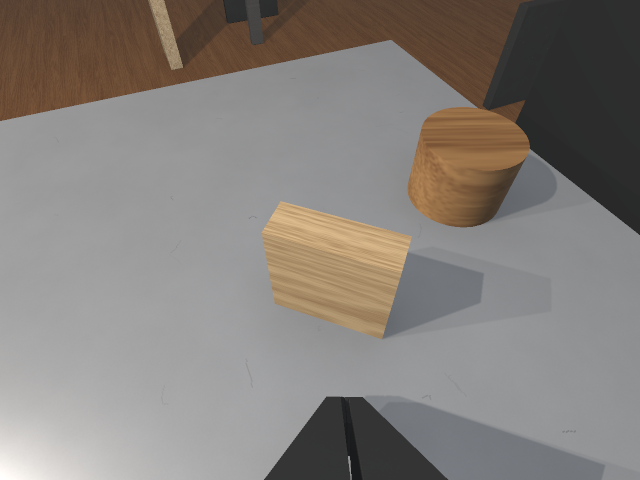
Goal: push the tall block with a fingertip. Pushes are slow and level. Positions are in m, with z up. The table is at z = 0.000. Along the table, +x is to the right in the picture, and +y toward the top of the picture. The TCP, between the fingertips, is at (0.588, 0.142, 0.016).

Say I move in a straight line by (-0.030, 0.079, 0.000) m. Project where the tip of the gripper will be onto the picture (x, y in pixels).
(286, 267)

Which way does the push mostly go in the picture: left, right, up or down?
up

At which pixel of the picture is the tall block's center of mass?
(334, 274)

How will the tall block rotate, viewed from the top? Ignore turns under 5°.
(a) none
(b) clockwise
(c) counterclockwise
b

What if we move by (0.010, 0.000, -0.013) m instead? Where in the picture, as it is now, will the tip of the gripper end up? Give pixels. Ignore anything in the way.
(362, 419)
